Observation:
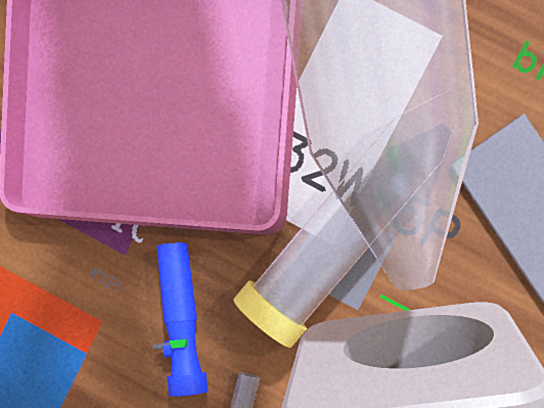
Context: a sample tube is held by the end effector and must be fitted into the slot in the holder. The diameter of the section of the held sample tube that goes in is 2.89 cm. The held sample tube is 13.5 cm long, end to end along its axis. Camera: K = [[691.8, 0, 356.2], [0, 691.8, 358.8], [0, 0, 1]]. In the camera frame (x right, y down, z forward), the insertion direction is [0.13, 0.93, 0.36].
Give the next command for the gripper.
Tilt the sample tube's rear end 2° right, pivoting on its tip. Move the sample tube 0.5 mm left and 4.6 mm away from the camera. Then push it straight in.
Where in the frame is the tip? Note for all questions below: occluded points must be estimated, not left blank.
x=414, y=284
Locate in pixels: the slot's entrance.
x=417, y=339
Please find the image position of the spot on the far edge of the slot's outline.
x=415, y=316
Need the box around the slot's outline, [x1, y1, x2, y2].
[343, 314, 493, 368]
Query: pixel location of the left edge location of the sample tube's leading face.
x=394, y=287
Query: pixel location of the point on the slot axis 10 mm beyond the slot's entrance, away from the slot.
x=412, y=290
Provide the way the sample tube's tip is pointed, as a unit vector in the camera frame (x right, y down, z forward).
[0.17, 0.92, 0.35]
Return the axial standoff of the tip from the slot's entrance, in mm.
12.4 mm
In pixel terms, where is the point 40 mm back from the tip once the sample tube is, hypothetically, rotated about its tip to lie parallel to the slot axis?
x=388, y=47
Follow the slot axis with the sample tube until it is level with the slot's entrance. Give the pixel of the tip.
x=421, y=347
